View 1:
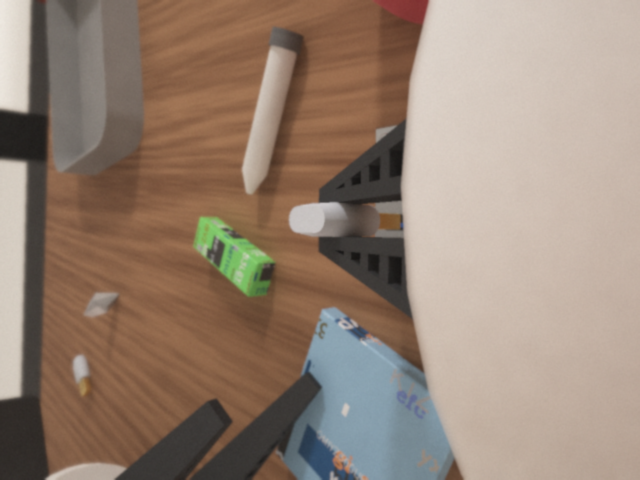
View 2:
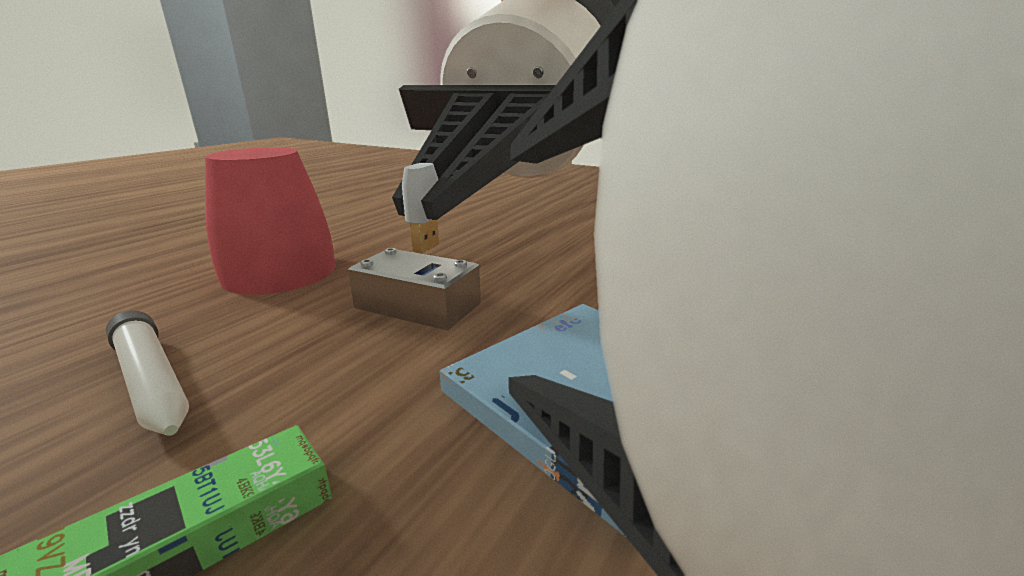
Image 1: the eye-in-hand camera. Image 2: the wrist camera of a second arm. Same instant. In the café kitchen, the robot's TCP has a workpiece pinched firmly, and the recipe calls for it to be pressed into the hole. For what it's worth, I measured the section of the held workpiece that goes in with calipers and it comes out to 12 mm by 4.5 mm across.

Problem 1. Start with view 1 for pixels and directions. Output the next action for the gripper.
It's lined up and straight, so guide it straight in.
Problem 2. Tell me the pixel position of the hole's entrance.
(401, 222)
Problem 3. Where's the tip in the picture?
(384, 221)
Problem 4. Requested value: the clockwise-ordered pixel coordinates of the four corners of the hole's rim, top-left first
(385, 214), (419, 213), (418, 230), (385, 230)
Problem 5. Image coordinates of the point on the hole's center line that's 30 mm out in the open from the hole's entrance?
(335, 219)
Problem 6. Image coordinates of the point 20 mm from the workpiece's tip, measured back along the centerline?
(338, 220)
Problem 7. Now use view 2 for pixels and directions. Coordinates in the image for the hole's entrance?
(427, 269)
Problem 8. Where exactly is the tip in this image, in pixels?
(426, 248)
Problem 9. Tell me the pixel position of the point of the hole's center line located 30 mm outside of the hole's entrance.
(421, 194)
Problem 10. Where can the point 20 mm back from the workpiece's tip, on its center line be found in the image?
(421, 197)
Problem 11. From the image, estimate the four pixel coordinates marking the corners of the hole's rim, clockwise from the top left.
(413, 273), (431, 262), (442, 264), (424, 275)
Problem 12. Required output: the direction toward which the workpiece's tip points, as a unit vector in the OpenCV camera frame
[0.01, 0.91, 0.41]
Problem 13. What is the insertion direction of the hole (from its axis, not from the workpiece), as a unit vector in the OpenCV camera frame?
[0.01, 0.91, 0.41]
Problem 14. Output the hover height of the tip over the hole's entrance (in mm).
8.9
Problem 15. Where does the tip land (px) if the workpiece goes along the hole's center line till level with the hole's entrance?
(428, 269)
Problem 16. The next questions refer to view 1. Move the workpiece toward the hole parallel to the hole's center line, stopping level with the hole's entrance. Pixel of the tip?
(401, 222)
